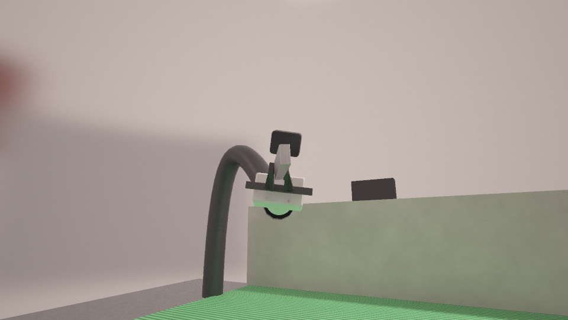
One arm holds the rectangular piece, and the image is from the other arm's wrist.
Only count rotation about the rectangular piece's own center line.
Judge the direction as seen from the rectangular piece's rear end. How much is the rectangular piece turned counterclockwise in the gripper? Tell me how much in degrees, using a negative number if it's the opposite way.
-10
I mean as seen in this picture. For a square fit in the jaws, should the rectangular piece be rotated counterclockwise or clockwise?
clockwise
